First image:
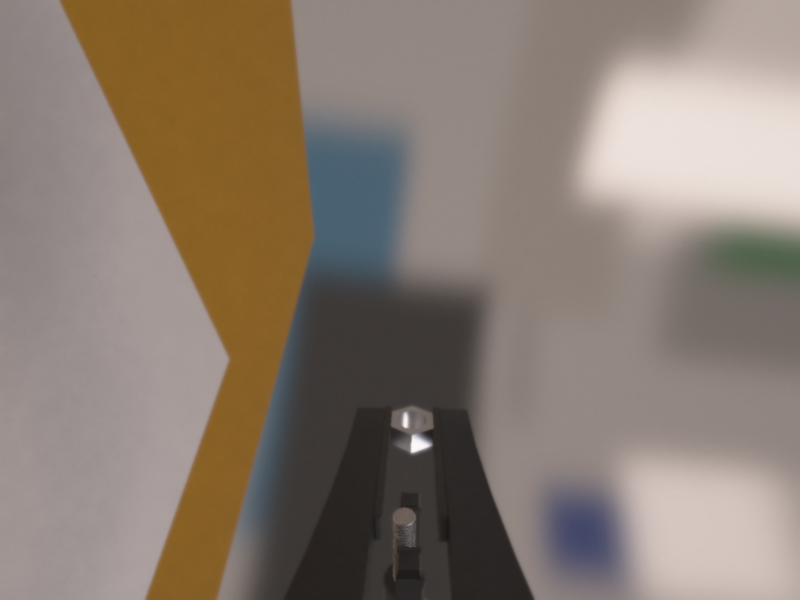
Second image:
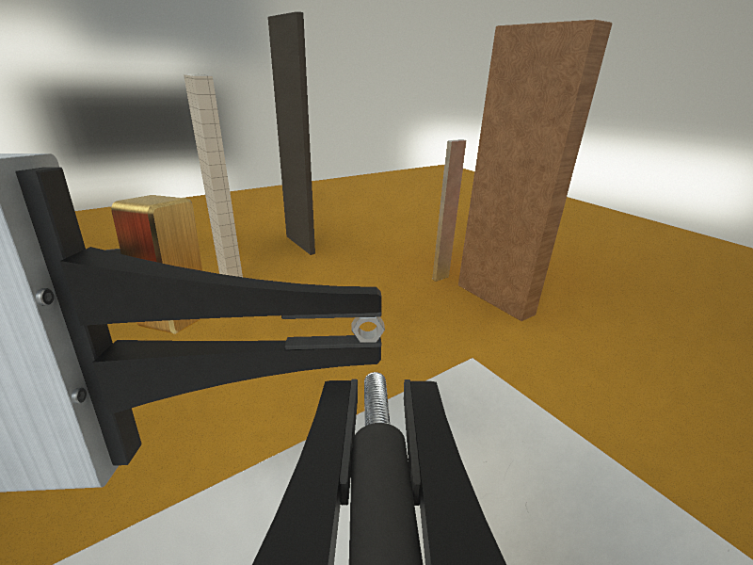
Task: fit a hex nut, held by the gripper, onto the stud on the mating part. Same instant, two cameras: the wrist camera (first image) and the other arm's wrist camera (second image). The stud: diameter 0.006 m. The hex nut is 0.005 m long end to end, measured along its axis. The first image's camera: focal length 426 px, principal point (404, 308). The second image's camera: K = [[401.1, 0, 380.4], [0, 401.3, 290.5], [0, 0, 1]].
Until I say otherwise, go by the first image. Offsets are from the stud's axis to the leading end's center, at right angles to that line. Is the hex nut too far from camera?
No
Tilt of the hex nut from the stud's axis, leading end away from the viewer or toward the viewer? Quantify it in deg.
1° away
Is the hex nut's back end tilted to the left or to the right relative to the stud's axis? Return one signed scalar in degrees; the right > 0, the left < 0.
2
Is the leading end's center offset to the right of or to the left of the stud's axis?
right
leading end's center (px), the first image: (411, 437)
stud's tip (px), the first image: (404, 515)
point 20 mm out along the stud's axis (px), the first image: (404, 453)
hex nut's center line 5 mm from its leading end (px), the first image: (412, 420)
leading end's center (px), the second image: (368, 330)
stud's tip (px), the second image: (374, 380)
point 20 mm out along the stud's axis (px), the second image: (372, 343)
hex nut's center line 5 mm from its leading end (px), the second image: (367, 323)
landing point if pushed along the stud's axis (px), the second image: (370, 376)
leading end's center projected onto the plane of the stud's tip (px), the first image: (410, 520)
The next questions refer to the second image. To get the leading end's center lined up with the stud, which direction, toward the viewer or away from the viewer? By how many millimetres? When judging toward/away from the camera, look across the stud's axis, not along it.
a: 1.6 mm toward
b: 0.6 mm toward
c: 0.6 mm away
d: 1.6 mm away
d
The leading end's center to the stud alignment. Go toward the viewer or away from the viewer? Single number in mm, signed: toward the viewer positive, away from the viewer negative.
-1.6
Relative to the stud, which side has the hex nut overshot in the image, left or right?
Left
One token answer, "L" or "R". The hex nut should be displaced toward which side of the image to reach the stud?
R
